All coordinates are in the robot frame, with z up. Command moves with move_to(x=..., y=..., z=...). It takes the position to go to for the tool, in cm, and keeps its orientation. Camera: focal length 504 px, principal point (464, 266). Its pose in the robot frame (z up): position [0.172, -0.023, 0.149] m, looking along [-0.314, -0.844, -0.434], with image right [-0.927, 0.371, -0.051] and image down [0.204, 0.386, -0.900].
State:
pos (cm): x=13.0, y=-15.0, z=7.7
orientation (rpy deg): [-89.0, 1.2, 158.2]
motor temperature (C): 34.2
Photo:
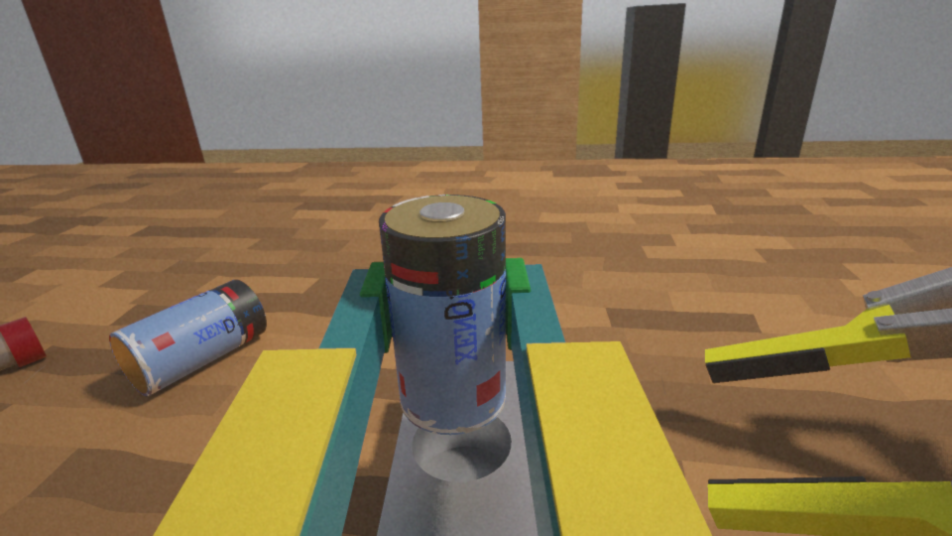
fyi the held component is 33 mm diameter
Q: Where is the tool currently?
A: x=13.0, y=-15.0, z=7.7

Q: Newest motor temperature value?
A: 34.2 C
